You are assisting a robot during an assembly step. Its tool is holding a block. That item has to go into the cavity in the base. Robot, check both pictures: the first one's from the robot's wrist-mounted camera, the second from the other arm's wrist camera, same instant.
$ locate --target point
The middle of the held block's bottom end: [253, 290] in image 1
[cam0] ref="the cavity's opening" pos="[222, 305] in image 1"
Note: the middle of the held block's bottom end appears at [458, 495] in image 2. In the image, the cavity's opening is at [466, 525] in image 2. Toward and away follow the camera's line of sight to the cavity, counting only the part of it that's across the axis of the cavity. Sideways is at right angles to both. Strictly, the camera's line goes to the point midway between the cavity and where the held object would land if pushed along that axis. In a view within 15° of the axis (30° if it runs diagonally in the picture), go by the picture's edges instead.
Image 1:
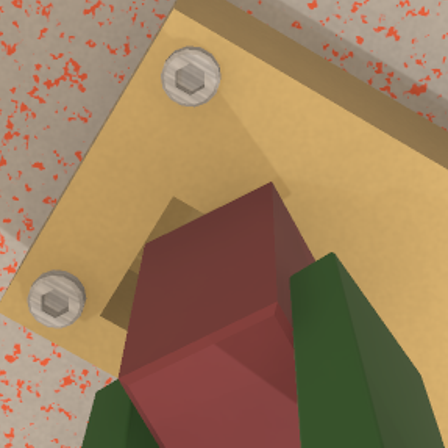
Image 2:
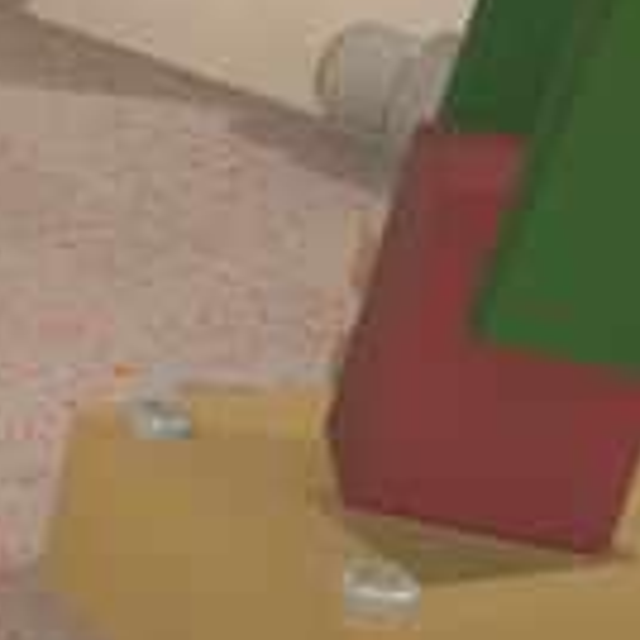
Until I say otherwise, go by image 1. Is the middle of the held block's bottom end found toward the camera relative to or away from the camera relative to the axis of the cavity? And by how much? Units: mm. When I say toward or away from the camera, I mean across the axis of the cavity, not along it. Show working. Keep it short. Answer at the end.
Image 1: leading end at [253, 290], cavity at [222, 305]
Image 2: leading end at [458, 495], cavity at [466, 525]
Let g be the gap along the axis, d the offset away from image 1's camera, and s the offset to the right in image 1
s ≈ 3.4 mm
In image 1 it looks -2.2 mm out along the axis: 0.43 g + 0.9 d - 0.02 s = -2.2
In image 2 it looks 2.4 mm out along the axis: 0.91 g - 0.15 d + 0.39 s = 2.4
Solving: g = 0.7 mm, d = -2.7 mm
Answer: Toward, 2.7 mm
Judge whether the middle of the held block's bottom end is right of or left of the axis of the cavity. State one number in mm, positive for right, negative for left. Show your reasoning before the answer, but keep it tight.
Leading end at [253, 290], cavity at [222, 305]
Gap along the axis ≈ 0.8 mm
Pushed straight in, it lands at [253, 287]
Its miss has a component of 28.8 px right
Scale that way ≈ 8.57 px/mm
Offset = 28.8 / 8.57 = 3.4 mm
Answer: 3.4
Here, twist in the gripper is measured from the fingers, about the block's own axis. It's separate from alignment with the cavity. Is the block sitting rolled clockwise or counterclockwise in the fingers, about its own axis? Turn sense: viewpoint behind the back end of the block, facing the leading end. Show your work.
Across its leading end, its midline runs from [196, 317] to [310, 262]
Square in the fingers, that would run from [199, 322] to [307, 257]
So it's rolled about 6° clockwise
Answer: Clockwise
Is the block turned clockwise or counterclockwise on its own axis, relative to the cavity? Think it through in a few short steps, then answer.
Across its leading end, its midline runs from [196, 317] to [310, 262]
Matched to the cavity, that would run from [220, 340] to [286, 238]
So it's rolled about 32° clockwise
Answer: Clockwise
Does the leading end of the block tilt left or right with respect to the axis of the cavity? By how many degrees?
Left, 3 deg
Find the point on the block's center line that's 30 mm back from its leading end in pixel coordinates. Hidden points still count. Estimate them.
[254, 436]
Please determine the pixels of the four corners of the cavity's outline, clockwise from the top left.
[173, 196], [346, 295], [269, 410], [99, 315]
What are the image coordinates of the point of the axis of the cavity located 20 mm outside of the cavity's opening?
[209, 392]
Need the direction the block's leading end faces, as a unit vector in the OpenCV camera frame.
[-0.02, -0.24, 0.97]
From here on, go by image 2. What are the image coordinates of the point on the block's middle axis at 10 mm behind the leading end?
[491, 393]
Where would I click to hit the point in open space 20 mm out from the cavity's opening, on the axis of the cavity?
[526, 317]
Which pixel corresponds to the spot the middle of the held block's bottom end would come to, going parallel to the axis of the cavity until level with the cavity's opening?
[456, 503]
